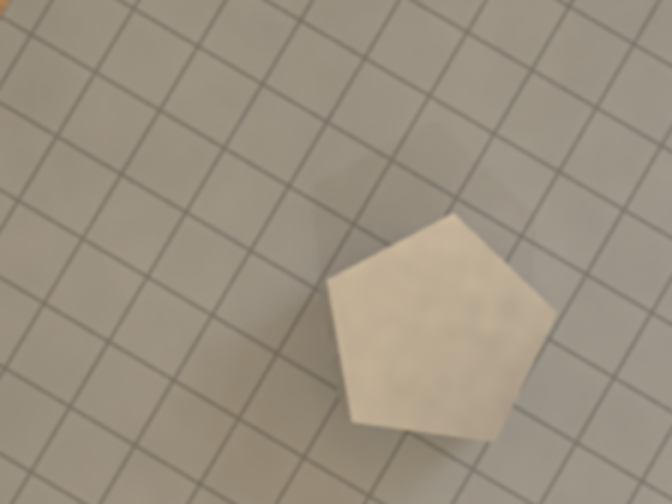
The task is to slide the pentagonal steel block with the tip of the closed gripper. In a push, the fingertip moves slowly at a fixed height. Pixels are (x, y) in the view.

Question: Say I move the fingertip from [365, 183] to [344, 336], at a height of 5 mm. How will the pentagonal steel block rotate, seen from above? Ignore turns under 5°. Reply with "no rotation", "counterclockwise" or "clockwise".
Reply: counterclockwise
